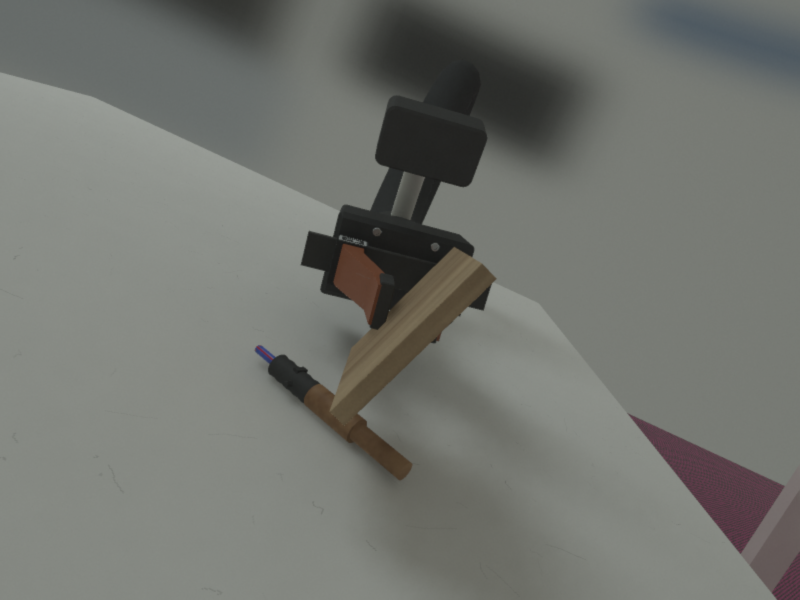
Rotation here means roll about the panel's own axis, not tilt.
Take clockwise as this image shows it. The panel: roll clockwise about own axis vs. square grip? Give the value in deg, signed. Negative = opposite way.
+30.5

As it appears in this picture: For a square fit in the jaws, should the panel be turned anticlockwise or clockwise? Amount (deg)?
anticlockwise, 30.5 deg

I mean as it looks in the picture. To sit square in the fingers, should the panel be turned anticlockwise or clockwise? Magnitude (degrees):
anticlockwise, 30.5 deg

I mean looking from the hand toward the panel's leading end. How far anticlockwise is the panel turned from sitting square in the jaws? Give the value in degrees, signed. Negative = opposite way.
+30.5
